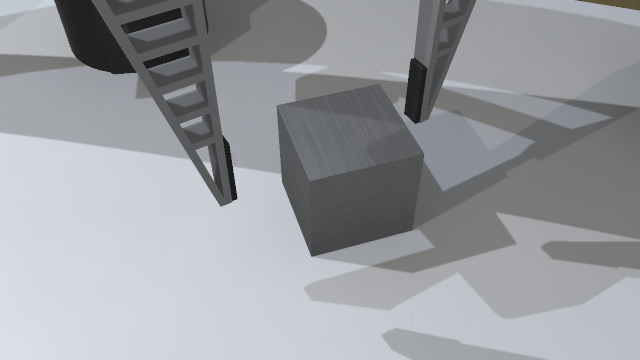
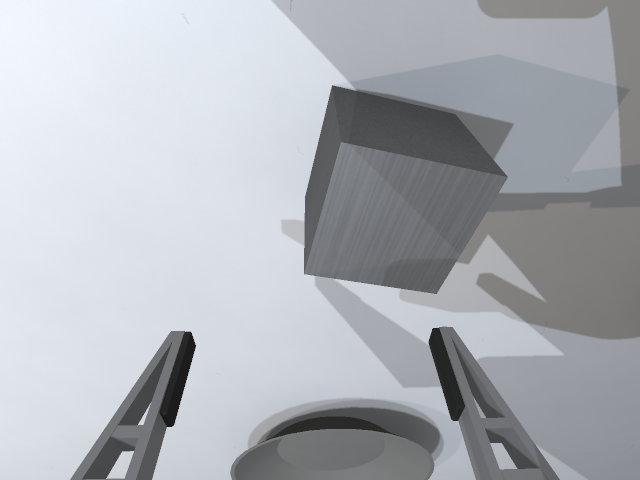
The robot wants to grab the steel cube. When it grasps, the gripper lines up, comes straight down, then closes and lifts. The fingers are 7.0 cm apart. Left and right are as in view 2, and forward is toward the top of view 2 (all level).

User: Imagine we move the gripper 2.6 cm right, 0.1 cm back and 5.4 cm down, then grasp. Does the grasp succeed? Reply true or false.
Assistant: false

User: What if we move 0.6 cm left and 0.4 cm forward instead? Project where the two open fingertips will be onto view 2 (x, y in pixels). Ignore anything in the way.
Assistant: (170, 329) and (412, 326)

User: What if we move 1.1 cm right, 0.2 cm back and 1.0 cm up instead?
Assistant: (227, 372) and (476, 367)
